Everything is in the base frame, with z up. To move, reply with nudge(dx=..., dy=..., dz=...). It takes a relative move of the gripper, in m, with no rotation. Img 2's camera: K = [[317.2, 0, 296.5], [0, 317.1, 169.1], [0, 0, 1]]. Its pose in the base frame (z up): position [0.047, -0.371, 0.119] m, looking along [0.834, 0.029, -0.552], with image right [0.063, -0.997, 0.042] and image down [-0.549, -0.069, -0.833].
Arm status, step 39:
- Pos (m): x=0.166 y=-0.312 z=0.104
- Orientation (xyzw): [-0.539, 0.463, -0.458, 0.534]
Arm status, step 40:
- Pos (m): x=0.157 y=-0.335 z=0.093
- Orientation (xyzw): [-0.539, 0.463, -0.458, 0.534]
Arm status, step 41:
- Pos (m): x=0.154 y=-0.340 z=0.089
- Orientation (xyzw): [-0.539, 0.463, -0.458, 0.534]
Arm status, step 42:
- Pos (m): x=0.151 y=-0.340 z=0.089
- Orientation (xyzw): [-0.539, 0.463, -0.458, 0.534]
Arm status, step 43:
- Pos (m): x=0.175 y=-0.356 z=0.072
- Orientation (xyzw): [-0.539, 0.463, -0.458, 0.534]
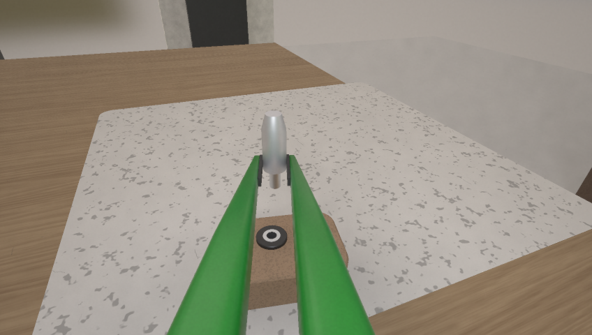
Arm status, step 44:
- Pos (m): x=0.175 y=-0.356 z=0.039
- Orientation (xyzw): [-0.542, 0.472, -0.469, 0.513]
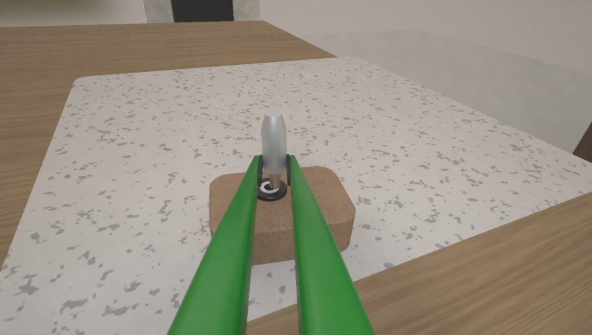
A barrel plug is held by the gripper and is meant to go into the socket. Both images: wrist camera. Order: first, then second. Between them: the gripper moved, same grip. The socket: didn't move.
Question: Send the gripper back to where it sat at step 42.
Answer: nudge(dx=-0.024, dy=0.016, dz=0.050)
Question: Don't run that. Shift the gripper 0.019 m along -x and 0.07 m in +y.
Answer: nudge(dx=-0.019, dy=0.070, dz=0.000)
